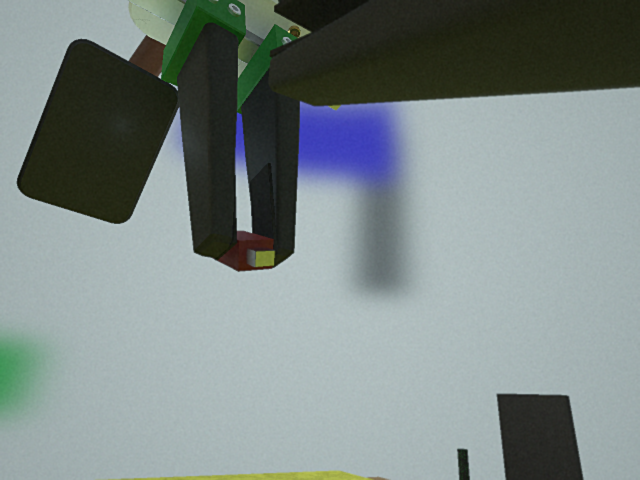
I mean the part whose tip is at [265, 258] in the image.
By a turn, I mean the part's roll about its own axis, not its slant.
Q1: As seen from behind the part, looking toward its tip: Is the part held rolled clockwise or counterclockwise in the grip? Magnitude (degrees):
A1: Clockwise, 13.3°
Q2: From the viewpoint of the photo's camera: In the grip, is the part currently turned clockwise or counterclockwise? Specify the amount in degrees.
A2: Counterclockwise, 13.3°
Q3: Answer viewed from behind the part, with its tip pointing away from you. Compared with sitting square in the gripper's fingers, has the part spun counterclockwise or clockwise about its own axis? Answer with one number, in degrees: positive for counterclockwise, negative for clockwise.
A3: -13.3
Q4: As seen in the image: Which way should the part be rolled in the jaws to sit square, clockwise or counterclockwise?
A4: Clockwise
